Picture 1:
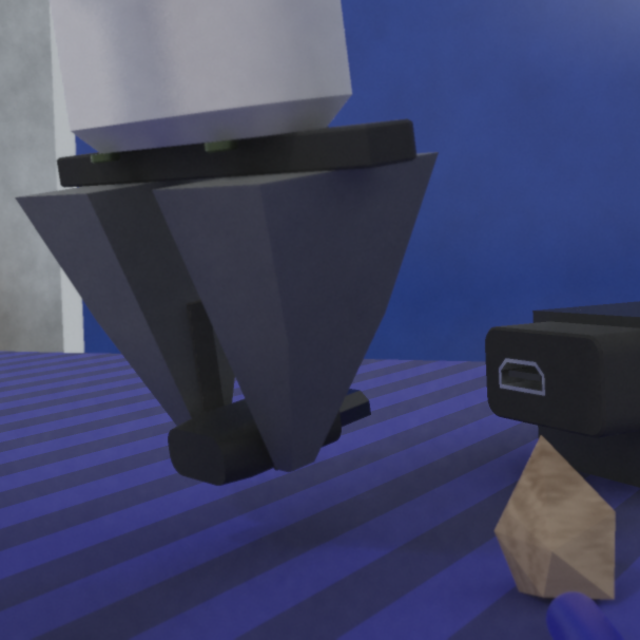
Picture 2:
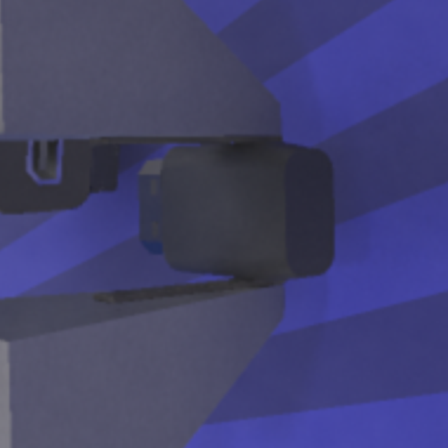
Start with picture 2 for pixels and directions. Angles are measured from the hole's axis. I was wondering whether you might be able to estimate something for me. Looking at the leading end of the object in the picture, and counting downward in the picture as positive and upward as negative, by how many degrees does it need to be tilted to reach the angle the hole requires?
-15°

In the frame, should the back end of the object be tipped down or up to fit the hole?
down

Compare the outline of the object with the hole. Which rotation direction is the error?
Clockwise

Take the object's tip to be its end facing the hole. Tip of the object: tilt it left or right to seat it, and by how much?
Right by 10°

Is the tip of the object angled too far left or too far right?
Too far left

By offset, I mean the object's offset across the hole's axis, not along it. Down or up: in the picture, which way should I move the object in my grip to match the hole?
down
